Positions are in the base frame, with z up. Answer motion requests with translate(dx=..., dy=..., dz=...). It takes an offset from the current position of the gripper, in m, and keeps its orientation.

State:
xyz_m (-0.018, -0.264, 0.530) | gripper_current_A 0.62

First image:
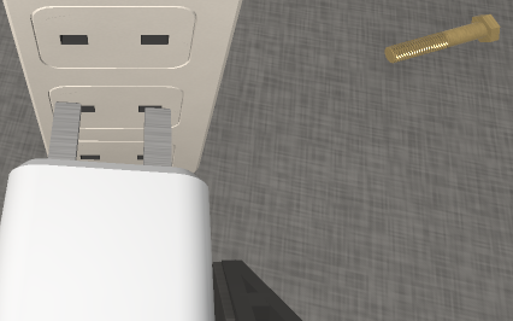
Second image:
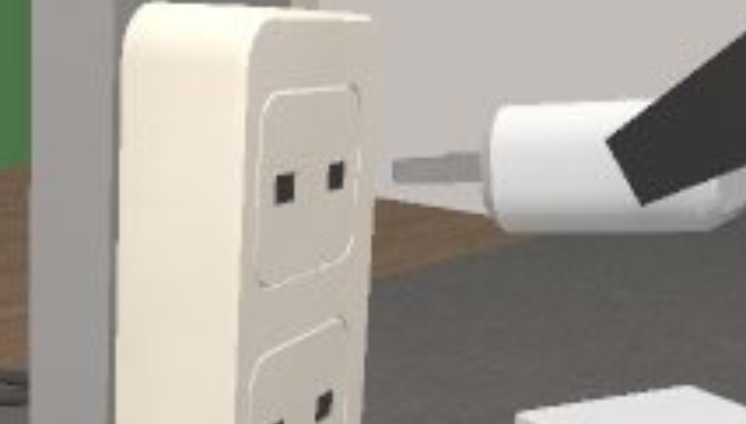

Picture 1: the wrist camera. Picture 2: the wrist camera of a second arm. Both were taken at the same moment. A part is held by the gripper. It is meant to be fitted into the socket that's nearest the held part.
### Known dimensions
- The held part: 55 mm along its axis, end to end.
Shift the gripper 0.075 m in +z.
translate(dx=0.000, dy=0.000, dz=0.075)
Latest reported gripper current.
0.62 A
